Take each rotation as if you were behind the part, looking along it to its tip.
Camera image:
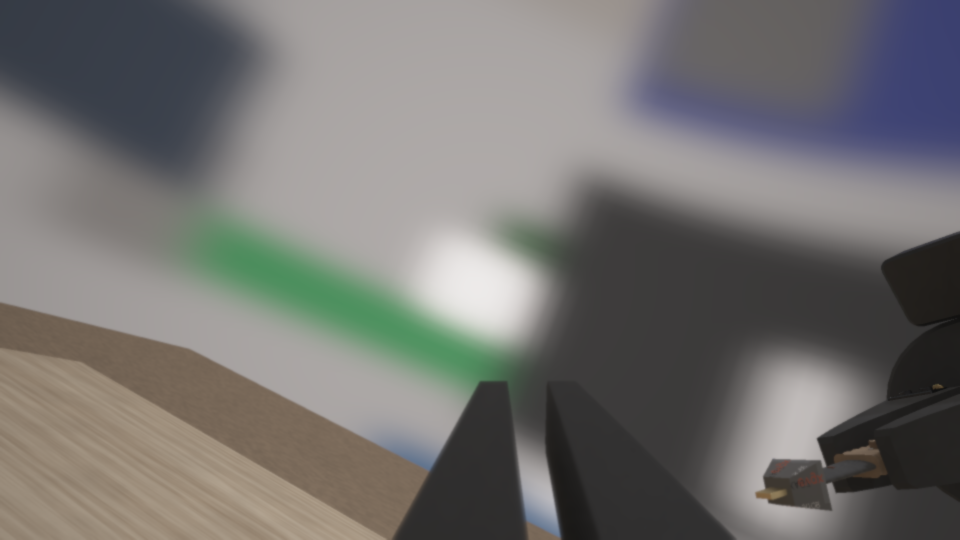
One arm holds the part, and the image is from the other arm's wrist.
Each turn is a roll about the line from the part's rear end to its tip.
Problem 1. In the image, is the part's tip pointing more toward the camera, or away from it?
Toward
